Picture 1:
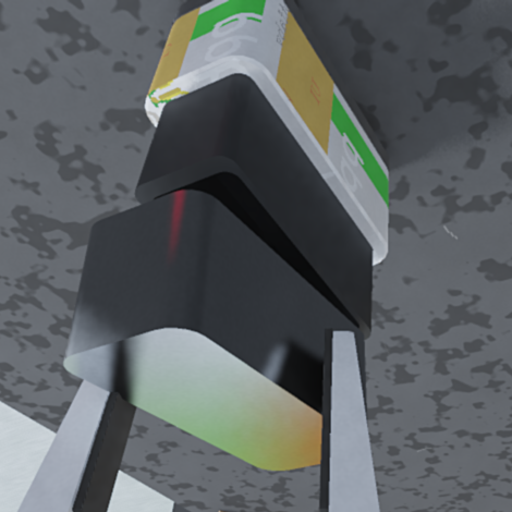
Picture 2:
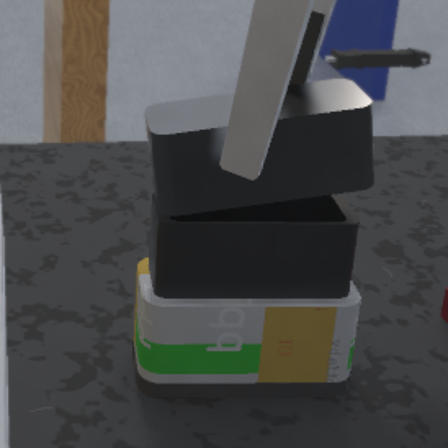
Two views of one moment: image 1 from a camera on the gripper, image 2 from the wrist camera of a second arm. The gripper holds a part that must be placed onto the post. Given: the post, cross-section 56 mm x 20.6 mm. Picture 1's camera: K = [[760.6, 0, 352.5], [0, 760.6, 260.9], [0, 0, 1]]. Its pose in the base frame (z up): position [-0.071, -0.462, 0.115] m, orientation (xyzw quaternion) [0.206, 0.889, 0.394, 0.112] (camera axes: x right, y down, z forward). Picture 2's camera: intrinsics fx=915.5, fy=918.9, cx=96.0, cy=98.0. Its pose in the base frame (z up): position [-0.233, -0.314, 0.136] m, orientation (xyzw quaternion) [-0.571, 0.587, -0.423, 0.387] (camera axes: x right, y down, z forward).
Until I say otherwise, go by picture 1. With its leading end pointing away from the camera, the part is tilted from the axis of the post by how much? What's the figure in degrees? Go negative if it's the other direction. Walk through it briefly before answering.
If it were straight, the part would be seen about 51° from end-on
It's seen about 59° from end-on
Its tail end leans 59 - 51 = 8° away from the camera, so its leading end points towards the camera
Answer: -8

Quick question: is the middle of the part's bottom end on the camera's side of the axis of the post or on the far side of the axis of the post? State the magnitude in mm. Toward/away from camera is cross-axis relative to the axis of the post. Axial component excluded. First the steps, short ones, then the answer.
Picture 1: leading end at (243, 290), post at (264, 271)
Picture 2: leading end at (260, 185), post at (253, 206)
Let g be the gap along the axis, d the offset away from picture 1's camera, and s the offset to the right in picture 1
s ≈ -3.2 mm
In picture 1 it looks 4.2 mm out along the axis: 0.76 g + 0.65 d + 0.01 s = 4.2
In picture 2 it looks 1.4 mm across the axis (right is positive): -0.91 d - 0.41 s = 1.4
Solving: g = 5.7 mm, d = -0.1 mm
Answer: 0.1 mm to the camera's side

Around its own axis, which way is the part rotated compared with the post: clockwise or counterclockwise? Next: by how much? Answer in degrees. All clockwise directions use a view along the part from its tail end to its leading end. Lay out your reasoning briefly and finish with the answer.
Across its leading end, its midline runs from (191, 306) to (299, 273)
Matched to the post, that would run from (191, 306) to (300, 273)
So it's rolled about 0°
Answer: 0°

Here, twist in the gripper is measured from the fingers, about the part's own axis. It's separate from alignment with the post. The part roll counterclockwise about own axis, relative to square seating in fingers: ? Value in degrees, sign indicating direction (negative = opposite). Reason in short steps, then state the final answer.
Across its leading end, its midline runs from (191, 306) to (299, 273)
Square in the fingers, that would run from (178, 291) to (308, 289)
So it's rolled about 28° counterclockwise
Answer: 28

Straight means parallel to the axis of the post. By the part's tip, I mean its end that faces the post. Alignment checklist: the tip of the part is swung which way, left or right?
left
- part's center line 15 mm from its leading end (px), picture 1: (239, 364)
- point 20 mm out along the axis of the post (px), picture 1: (250, 358)
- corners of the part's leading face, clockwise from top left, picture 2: (151, 181), (351, 154), (379, 188), (161, 219)
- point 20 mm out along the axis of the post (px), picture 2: (259, 141)
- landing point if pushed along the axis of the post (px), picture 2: (258, 202)
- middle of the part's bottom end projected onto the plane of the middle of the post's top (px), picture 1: (247, 268)
